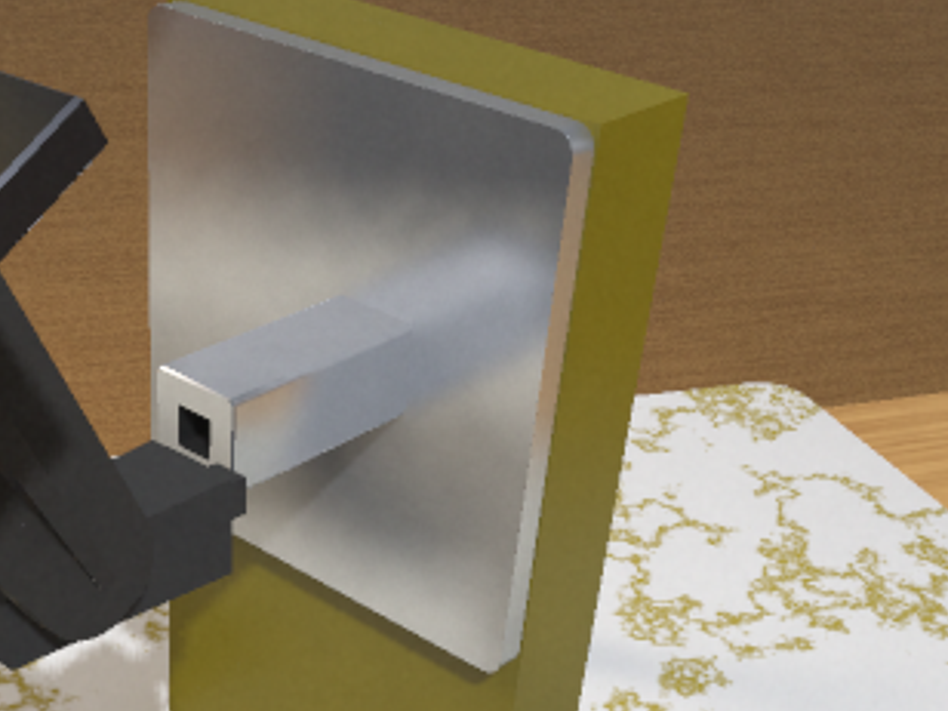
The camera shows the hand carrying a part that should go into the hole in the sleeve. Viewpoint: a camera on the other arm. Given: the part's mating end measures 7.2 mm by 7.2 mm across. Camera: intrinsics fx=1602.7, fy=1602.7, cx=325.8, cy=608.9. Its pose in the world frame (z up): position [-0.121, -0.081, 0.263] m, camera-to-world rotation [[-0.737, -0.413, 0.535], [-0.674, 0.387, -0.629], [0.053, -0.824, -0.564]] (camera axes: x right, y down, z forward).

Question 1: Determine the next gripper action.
Move the part 11 mm toward the top of the picture and 7 mm further from the camera. Then push it straight in.
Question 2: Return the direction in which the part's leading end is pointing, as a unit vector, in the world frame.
[0.00, -1.00, -0.01]
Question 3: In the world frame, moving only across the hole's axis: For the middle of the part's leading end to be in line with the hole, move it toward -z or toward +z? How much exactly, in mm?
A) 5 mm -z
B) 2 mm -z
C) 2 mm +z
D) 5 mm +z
D
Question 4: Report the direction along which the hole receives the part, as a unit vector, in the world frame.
[0.00, -1.00, 0.00]
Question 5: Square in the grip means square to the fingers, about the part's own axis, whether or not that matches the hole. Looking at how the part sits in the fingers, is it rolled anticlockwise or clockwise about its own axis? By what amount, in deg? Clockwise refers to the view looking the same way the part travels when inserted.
Can't tell exactly from this view: probably between 9 degrees clockwise and 20 degrees anticlockwise. I'd look again from closer, or from another side.
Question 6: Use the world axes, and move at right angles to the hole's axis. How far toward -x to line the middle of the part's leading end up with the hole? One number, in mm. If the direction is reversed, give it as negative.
-13
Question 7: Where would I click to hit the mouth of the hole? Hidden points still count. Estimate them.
[193, 432]
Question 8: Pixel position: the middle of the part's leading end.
[232, 487]
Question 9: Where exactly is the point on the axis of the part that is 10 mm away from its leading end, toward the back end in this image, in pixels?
[189, 507]
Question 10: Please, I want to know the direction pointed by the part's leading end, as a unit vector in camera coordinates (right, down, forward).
[0.68, -0.38, 0.63]
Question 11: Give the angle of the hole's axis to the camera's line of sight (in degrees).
52
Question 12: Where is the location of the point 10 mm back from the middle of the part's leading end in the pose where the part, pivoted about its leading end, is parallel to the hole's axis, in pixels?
[189, 507]
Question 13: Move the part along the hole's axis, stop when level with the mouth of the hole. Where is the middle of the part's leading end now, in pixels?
[243, 482]
